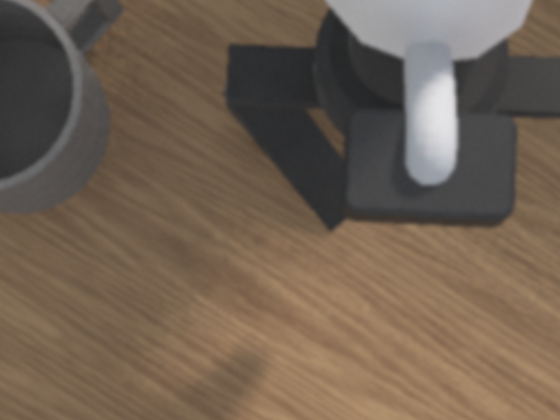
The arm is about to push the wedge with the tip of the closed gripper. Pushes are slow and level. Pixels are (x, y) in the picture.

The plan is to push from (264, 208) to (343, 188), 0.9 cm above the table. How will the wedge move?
It slides, and turns counterclockwise by about 25° (seen from above).
